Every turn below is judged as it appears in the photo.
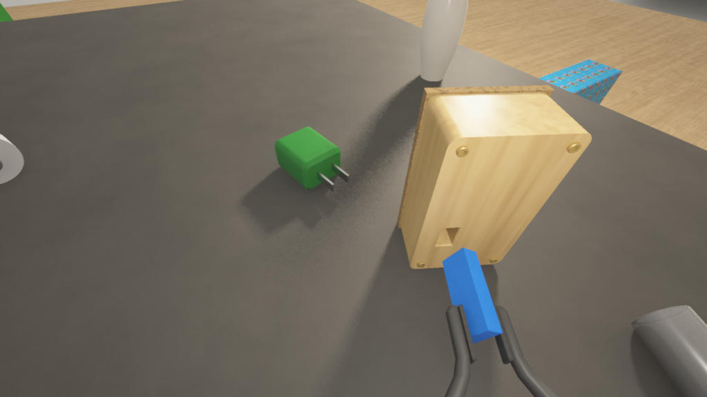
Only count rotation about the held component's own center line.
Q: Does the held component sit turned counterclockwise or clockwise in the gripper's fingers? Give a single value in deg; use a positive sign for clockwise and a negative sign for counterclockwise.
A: 28
